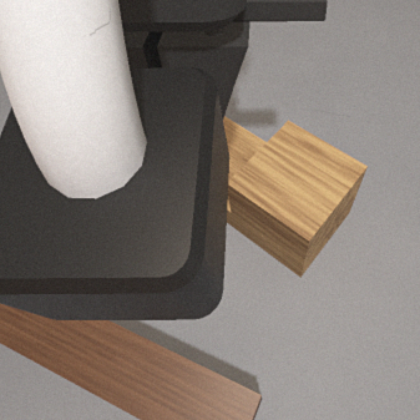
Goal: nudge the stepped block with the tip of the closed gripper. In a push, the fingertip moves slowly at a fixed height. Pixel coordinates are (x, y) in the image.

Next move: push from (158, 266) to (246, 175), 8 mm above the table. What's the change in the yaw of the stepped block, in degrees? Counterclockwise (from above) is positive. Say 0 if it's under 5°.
-39
